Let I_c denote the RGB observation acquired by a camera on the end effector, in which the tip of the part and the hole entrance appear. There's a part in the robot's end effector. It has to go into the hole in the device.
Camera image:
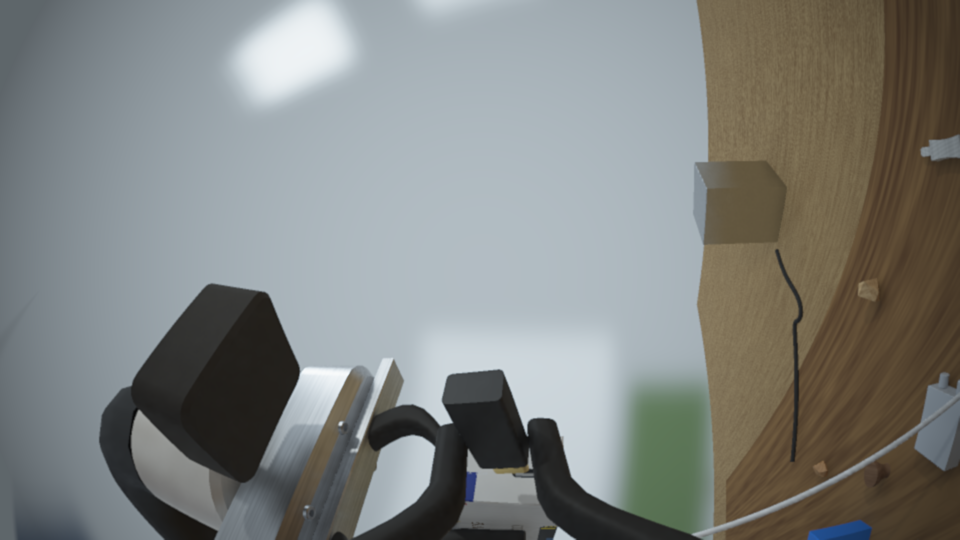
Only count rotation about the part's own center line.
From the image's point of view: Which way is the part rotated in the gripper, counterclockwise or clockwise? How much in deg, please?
Clockwise, 7°
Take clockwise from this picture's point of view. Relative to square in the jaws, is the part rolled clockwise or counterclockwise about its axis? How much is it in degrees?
Clockwise, 7°
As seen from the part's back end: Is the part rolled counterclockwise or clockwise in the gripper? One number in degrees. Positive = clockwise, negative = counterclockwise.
7
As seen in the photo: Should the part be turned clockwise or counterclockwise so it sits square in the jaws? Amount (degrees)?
Counterclockwise, 7°
